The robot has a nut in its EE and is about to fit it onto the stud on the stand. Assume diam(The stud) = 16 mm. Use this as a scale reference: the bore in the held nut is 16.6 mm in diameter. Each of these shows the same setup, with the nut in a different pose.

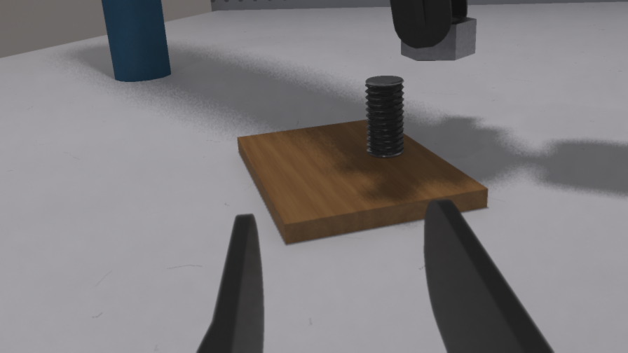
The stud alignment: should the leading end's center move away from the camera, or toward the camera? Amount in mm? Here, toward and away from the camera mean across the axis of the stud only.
toward, 8.5 mm
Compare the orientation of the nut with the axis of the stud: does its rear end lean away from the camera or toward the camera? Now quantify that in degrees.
toward, 1°
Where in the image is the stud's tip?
(384, 79)

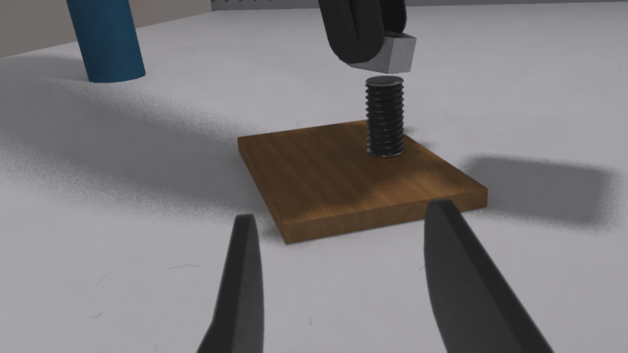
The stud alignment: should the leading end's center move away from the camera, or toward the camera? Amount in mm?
toward, 1.3 mm
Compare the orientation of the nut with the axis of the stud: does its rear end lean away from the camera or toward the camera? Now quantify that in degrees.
away, 2°
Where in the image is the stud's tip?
(384, 79)

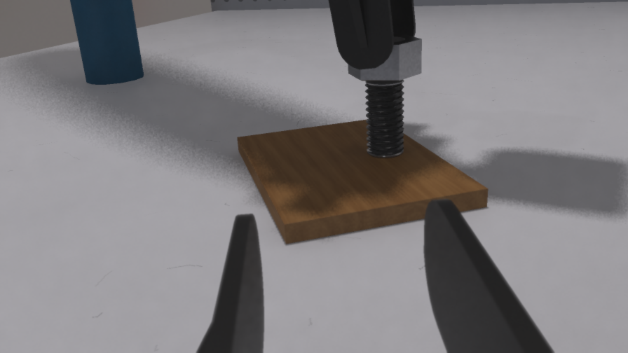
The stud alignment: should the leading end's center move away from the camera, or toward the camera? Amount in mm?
0.0 mm
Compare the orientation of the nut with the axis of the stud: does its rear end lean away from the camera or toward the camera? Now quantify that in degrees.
0°
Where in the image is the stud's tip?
(384, 79)

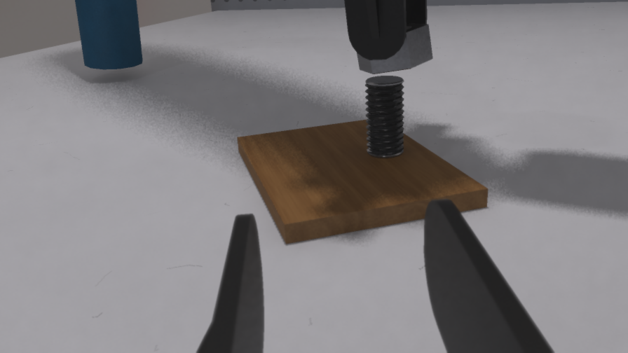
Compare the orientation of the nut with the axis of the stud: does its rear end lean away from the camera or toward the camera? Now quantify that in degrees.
away, 1°
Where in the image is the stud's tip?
(384, 79)

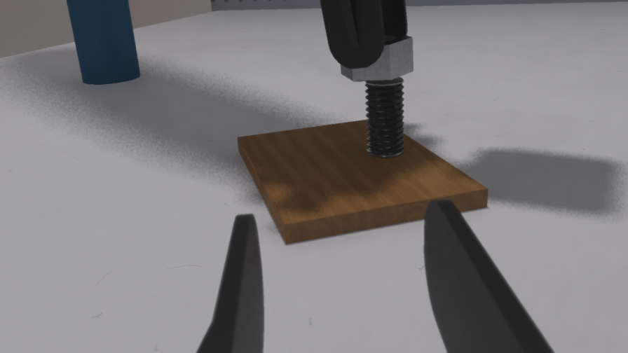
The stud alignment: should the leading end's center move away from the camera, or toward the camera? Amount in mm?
toward, 0.9 mm
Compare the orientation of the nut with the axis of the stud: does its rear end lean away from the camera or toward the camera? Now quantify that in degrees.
toward, 2°
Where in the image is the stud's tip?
(384, 79)

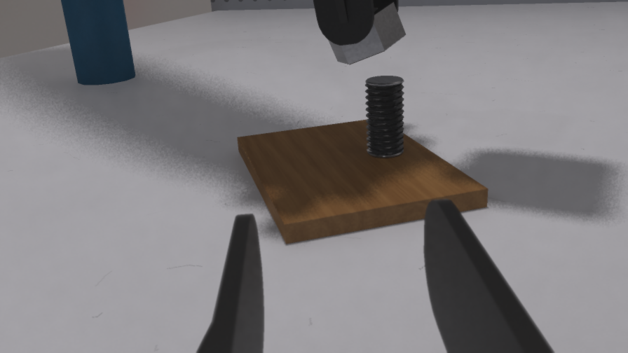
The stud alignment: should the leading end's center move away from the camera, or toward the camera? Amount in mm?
toward, 0.1 mm
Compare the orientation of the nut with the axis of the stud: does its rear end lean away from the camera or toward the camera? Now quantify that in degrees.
toward, 3°
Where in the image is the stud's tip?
(384, 79)

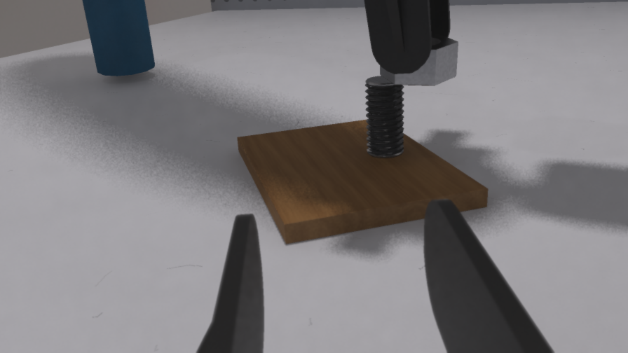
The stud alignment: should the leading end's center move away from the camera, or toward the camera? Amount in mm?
away, 4.7 mm
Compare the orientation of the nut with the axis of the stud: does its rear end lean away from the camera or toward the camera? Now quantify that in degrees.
toward, 4°
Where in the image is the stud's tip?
(384, 79)

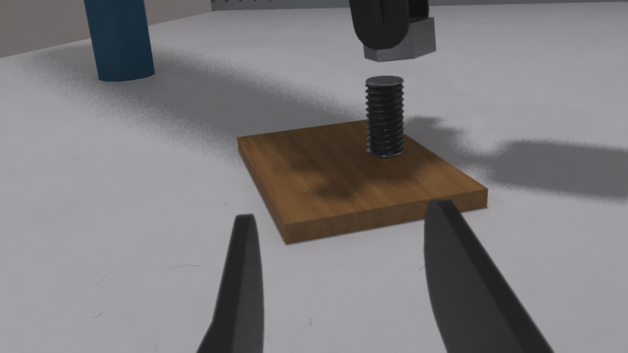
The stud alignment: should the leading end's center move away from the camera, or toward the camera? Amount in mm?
toward, 9.4 mm
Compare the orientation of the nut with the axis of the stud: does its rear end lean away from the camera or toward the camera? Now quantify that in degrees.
away, 2°
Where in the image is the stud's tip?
(384, 79)
